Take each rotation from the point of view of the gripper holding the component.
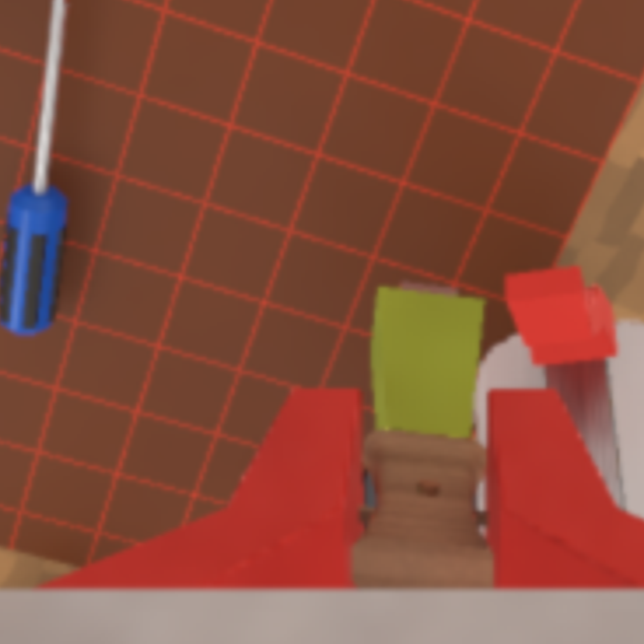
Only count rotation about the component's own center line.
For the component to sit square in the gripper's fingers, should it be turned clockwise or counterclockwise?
counterclockwise
